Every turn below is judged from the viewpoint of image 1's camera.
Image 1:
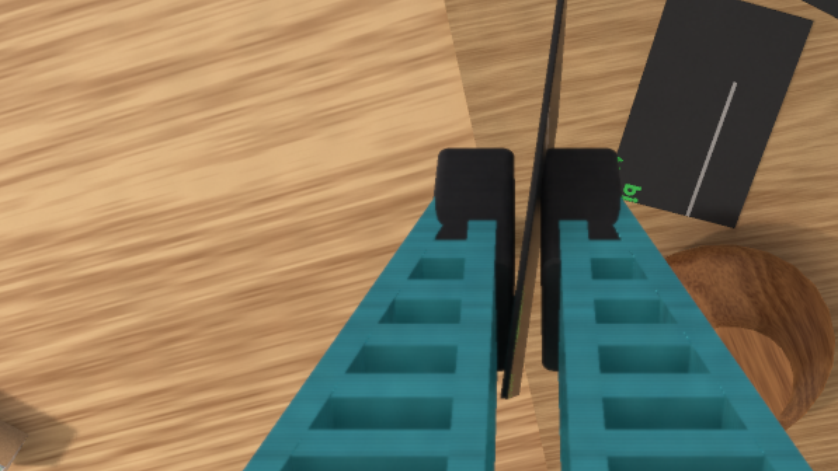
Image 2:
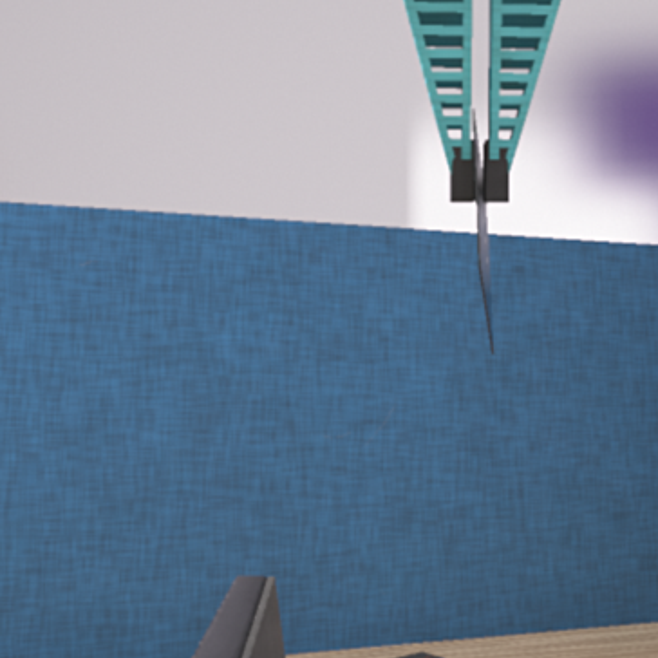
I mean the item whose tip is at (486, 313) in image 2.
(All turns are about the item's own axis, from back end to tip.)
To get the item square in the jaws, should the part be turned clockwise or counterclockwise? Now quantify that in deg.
8 degrees counterclockwise
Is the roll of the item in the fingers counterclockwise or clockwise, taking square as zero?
clockwise
